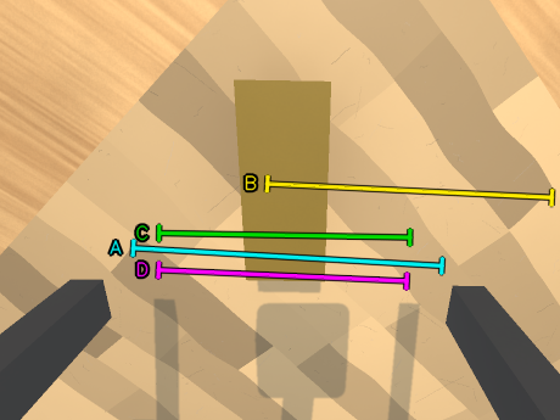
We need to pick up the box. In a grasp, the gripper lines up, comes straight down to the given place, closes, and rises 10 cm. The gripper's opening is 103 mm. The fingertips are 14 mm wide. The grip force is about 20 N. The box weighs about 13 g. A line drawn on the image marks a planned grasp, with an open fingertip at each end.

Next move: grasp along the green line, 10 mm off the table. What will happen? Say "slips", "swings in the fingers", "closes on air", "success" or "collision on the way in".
success
